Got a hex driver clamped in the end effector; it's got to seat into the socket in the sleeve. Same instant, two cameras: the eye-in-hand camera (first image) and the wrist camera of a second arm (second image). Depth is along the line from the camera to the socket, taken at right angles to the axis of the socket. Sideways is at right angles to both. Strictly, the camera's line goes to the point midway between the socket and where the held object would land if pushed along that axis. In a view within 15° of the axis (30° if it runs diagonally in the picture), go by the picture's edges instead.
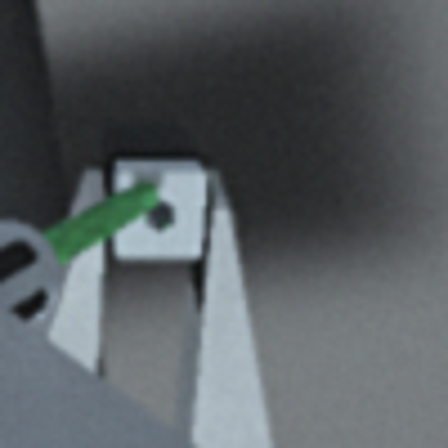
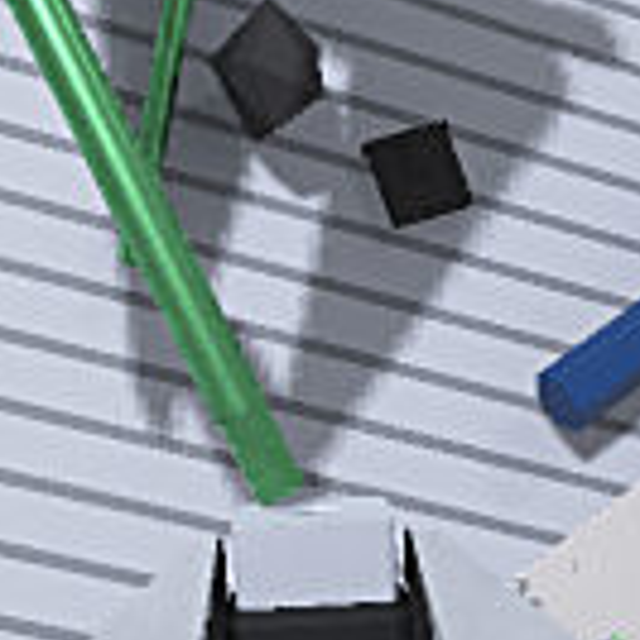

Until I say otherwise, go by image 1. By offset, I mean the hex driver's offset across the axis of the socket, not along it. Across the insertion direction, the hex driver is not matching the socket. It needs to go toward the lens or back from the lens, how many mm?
Back from the lens, 5 mm.

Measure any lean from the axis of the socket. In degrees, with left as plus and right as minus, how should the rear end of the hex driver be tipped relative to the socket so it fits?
-19°

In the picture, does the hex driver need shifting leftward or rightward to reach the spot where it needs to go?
It needs shifting rightward.

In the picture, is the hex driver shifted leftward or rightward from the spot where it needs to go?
It's shifted leftward.

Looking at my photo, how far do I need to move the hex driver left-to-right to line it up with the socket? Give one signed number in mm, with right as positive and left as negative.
+1 mm

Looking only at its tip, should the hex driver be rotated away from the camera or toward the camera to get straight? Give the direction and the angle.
Toward the camera, 14°

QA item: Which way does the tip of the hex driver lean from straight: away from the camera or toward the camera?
The tip leans 14° away from the camera.

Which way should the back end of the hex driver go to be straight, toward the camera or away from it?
Away from the camera, by 14°.
